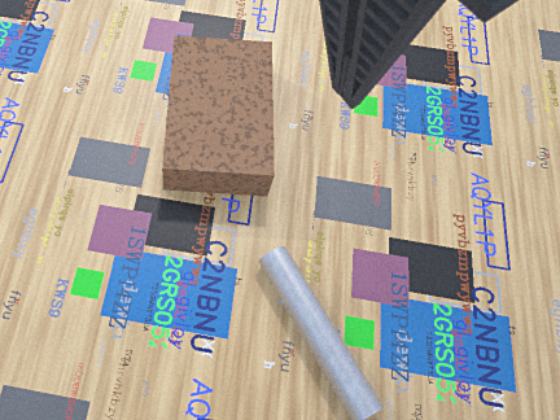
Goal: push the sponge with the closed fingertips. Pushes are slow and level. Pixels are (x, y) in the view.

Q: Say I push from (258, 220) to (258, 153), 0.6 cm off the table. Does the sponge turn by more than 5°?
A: Yes
